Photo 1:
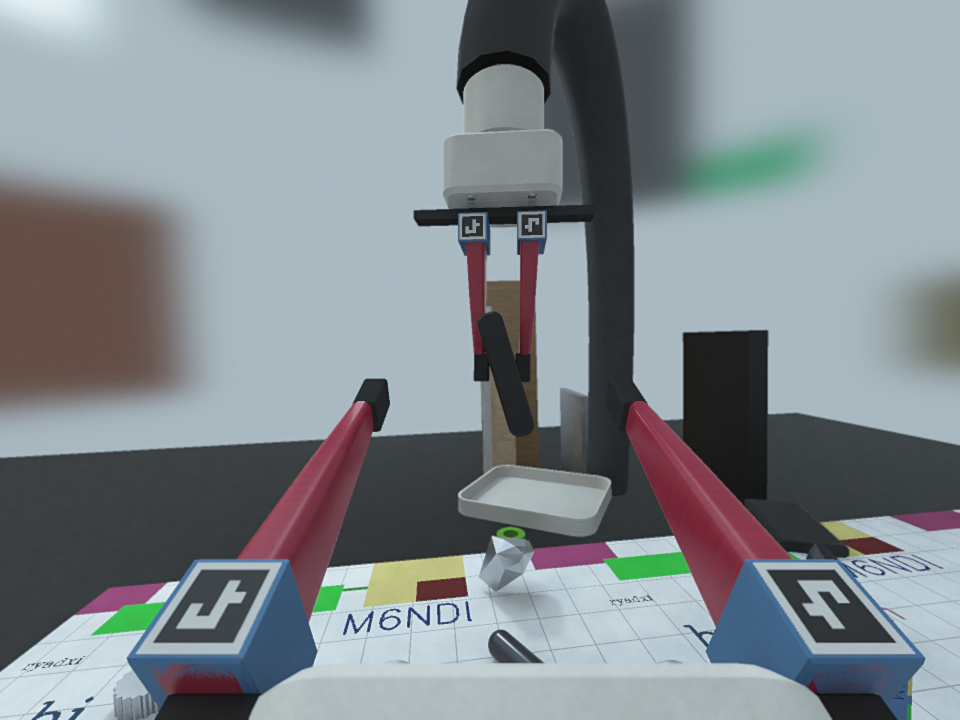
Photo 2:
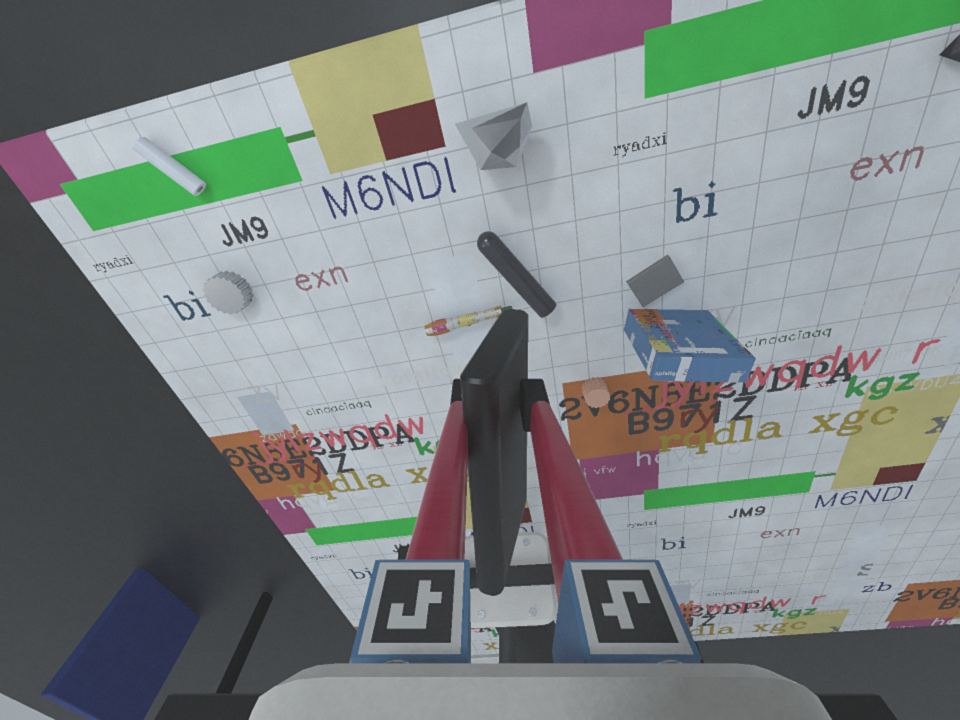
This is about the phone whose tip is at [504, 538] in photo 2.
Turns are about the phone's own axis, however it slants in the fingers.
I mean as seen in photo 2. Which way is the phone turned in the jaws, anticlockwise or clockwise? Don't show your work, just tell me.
Clockwise
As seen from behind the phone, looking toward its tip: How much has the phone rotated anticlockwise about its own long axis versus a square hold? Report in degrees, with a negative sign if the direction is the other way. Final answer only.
-16.9
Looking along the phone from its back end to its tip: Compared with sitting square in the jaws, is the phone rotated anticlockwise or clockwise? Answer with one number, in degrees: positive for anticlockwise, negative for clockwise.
-16.9
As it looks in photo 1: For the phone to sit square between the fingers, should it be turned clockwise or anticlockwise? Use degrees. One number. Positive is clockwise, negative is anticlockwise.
16.9
